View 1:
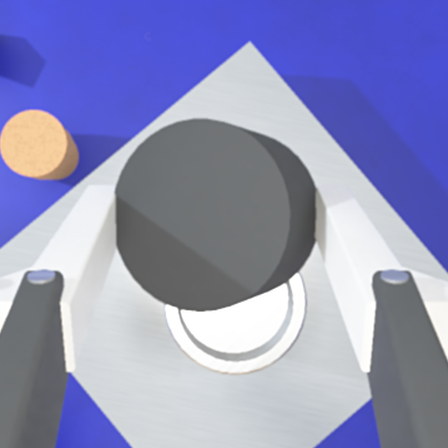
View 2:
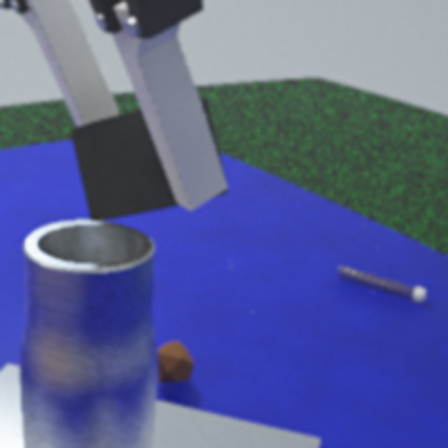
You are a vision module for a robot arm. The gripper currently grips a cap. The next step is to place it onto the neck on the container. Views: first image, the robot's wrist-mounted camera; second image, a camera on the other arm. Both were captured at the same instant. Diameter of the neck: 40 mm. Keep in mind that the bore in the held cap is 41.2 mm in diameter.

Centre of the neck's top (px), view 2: (89, 242)
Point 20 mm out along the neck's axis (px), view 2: (89, 180)
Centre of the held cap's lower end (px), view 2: (159, 206)
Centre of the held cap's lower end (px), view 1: (239, 214)
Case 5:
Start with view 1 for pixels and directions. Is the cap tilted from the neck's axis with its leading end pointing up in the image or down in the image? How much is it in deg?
Up, 4 degrees
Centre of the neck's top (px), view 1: (235, 302)
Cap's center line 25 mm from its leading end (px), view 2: (141, 128)
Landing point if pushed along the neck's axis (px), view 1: (238, 216)
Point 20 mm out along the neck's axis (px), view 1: (237, 308)
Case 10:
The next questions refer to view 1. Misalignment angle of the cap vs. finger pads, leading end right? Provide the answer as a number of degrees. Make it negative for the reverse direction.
22
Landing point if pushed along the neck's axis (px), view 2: (158, 231)
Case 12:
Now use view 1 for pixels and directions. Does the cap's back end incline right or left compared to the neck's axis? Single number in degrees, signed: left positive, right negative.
22
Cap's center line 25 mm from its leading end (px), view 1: (202, 215)
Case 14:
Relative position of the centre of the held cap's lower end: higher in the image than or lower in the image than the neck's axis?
Higher
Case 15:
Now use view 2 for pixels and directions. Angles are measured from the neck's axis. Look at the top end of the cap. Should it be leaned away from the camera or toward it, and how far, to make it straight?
Toward the camera, 18 degrees
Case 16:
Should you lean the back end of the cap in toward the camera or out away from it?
toward
